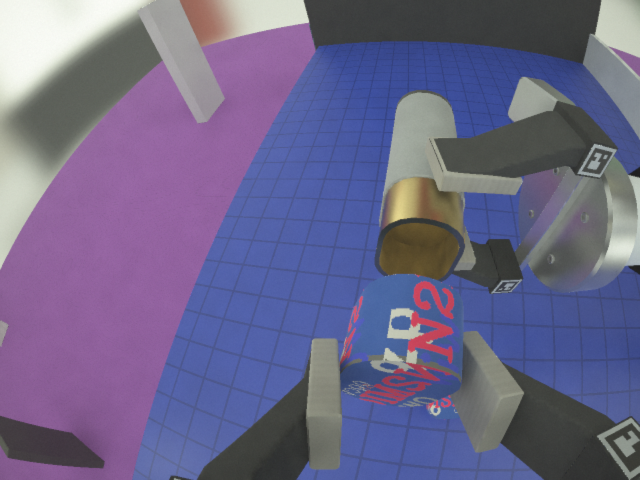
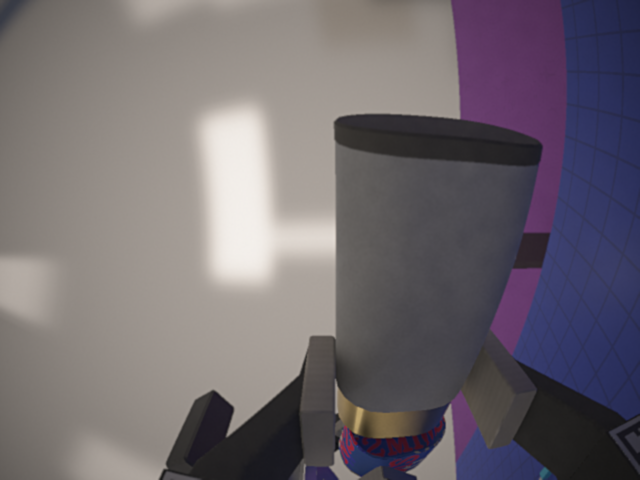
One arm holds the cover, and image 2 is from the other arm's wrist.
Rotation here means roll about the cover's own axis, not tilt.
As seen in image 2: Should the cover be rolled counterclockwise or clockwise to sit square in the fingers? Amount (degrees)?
Clockwise, 12°
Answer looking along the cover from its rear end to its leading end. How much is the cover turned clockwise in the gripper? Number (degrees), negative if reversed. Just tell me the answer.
12
